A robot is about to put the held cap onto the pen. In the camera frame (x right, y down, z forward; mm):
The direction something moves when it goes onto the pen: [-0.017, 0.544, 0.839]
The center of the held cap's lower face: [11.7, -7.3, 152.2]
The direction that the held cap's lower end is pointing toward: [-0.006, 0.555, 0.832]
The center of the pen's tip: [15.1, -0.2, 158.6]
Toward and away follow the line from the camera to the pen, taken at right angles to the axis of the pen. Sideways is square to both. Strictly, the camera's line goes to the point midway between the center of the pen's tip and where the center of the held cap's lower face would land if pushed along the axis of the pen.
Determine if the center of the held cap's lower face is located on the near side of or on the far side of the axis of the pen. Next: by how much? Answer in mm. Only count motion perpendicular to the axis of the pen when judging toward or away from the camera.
far side, 1.8 mm
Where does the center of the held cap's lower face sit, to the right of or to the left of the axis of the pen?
left
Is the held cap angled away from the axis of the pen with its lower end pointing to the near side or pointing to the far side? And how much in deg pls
near side, 1 degree
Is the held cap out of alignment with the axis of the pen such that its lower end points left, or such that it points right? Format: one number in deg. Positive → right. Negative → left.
1
